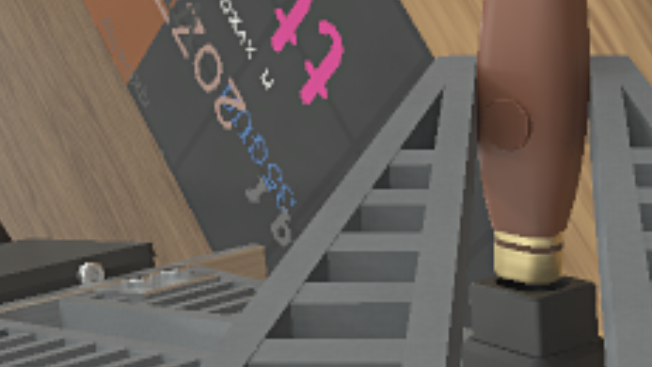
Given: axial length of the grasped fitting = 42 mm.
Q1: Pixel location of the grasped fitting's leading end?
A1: [527, 273]
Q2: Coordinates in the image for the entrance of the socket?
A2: [532, 282]
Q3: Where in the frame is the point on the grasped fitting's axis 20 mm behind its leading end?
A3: [532, 116]
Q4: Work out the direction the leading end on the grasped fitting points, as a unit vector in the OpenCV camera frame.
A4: [-0.03, 0.98, 0.19]
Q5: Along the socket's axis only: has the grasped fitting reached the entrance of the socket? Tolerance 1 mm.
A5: Yes
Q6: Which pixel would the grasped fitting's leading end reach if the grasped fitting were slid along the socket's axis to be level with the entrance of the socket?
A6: [528, 278]
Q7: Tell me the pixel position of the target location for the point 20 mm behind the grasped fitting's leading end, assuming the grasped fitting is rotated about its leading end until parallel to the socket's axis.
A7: [520, 113]
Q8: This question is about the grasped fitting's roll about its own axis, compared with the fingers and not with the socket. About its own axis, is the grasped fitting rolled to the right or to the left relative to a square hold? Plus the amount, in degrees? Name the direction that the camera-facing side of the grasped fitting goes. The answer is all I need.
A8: Left, 31°
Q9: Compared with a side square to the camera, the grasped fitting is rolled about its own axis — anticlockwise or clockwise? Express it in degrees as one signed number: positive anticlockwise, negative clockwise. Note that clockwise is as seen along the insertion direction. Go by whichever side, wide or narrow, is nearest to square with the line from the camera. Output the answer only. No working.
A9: -31
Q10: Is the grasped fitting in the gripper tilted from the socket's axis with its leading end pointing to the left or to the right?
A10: Left
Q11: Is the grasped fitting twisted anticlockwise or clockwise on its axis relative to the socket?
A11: Anticlockwise
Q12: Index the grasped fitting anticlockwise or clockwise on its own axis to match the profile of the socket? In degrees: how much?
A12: Clockwise, 17°
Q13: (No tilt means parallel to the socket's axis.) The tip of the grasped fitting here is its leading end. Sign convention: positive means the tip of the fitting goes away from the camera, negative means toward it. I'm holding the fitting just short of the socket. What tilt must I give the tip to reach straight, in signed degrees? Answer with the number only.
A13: -6
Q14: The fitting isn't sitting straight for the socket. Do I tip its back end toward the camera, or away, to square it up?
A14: Away
